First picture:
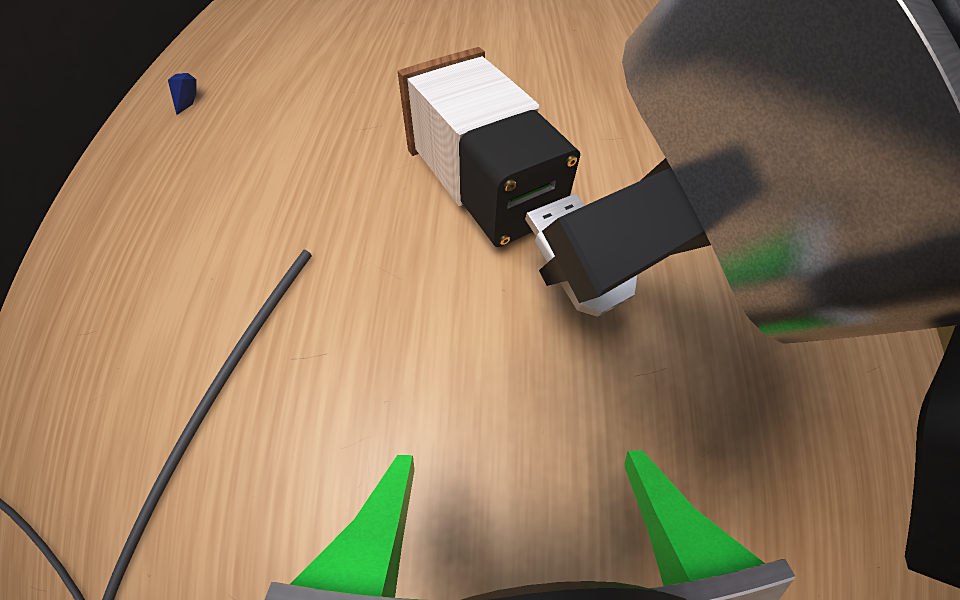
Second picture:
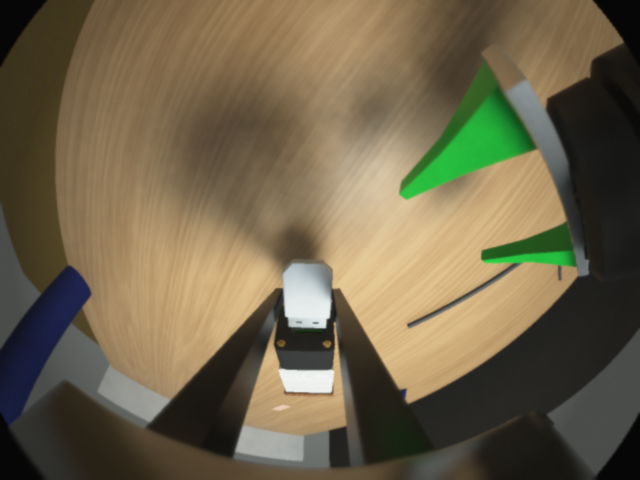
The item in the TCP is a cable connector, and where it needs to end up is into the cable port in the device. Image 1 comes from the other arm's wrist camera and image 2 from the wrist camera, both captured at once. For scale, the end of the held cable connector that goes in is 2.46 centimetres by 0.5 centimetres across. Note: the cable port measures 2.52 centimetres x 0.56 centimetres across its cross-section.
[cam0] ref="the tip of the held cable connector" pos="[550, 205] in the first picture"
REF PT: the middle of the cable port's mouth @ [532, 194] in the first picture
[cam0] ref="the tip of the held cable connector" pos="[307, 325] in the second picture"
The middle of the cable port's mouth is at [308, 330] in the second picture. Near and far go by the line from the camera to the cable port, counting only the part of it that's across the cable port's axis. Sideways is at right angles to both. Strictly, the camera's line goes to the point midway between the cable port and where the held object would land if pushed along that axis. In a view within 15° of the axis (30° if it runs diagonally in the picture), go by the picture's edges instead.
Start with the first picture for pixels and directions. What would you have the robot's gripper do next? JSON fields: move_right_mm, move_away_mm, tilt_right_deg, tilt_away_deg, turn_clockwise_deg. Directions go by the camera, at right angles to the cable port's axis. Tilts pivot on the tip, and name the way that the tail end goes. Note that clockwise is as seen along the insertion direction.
{"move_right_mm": -2.7, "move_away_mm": 3.5, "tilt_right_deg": 6, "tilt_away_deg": -6, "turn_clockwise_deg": 0}
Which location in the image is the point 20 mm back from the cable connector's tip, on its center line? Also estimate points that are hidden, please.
[576, 244]
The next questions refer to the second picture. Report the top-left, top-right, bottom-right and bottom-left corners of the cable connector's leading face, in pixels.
[289, 321], [325, 323], [325, 328], [288, 326]
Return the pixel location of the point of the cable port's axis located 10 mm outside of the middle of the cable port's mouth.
[308, 321]
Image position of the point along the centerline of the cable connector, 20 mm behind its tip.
[307, 302]
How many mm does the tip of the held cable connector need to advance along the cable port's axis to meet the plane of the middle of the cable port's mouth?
12 mm
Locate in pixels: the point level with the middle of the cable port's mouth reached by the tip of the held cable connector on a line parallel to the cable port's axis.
[308, 335]
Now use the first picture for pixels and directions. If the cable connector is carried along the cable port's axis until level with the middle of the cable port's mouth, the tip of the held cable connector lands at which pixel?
[534, 186]
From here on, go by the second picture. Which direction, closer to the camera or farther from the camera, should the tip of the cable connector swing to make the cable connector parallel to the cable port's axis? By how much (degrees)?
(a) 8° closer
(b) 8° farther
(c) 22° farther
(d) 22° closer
b
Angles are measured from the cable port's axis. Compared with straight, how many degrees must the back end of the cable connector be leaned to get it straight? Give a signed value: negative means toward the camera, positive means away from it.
-8°
